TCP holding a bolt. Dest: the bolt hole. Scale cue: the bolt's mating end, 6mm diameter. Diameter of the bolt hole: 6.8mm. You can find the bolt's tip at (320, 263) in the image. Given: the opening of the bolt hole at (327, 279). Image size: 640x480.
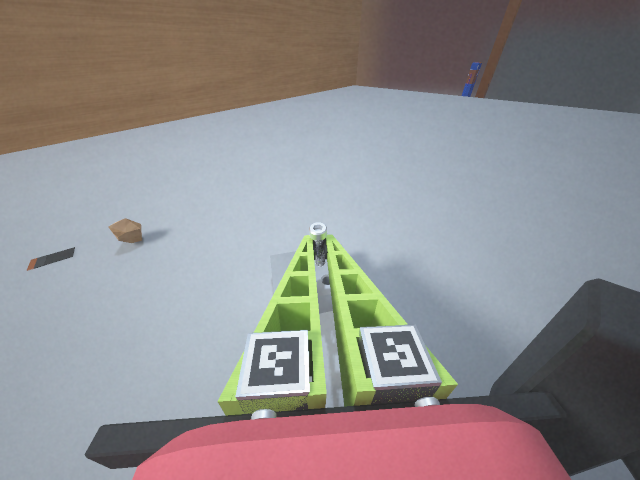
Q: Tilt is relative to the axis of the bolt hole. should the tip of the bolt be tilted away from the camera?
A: no
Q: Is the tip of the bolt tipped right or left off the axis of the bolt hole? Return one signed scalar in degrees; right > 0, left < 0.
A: +2
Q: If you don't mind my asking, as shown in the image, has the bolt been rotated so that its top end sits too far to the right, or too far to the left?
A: Its top end sits 2° too far to the left.
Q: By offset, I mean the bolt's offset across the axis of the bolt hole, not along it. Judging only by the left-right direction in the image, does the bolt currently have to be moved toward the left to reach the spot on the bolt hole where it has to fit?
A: No
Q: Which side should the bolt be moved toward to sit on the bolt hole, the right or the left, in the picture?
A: right
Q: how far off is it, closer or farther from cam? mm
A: farther, 2.2 mm
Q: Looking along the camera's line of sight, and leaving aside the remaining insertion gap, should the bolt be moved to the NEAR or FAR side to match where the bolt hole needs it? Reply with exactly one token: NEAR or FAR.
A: NEAR
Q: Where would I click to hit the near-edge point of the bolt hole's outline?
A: (327, 283)
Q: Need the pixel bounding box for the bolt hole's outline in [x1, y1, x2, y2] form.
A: [322, 275, 333, 283]
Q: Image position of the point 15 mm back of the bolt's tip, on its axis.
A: (319, 245)
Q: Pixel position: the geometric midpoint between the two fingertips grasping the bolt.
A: (318, 238)
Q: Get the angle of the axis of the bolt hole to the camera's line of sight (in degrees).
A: 40
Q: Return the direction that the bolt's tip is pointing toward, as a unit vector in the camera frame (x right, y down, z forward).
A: [0.05, 0.70, 0.71]
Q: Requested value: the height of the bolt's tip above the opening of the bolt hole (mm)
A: 12.4
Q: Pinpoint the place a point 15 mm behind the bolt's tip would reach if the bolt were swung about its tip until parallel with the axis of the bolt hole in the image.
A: (320, 244)
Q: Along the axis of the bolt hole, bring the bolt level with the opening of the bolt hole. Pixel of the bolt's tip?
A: (320, 276)
